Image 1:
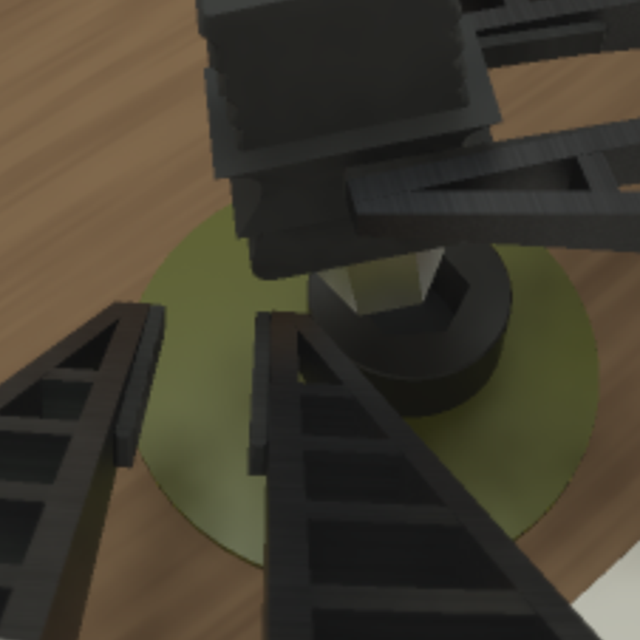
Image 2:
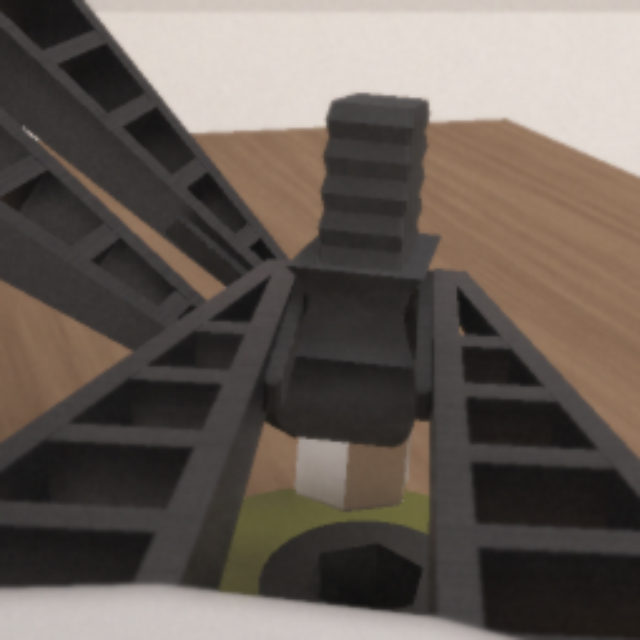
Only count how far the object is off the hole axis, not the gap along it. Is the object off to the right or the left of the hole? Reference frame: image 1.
It's off to the left.
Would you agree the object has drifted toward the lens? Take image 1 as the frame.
Yes
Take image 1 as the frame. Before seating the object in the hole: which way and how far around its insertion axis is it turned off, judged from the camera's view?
counterclockwise 3.7°
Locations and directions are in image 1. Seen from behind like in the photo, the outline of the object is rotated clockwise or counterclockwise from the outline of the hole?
counterclockwise
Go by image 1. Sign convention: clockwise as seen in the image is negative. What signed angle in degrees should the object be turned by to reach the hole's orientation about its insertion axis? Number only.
-3.7
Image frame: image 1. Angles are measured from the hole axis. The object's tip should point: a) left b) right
a
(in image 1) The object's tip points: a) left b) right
b
